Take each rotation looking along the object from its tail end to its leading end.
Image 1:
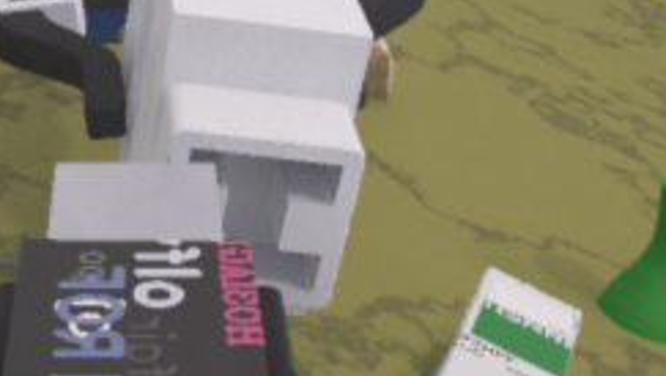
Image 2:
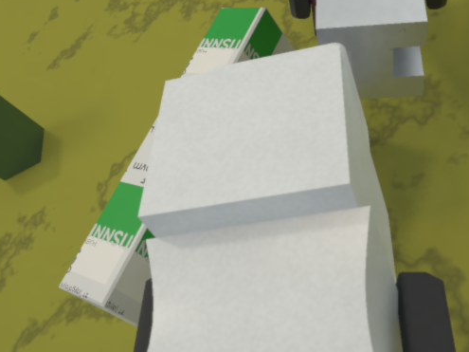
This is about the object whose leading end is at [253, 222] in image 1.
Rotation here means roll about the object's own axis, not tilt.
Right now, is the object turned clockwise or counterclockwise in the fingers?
Counterclockwise

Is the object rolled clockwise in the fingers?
No

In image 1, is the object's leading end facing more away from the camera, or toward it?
Toward
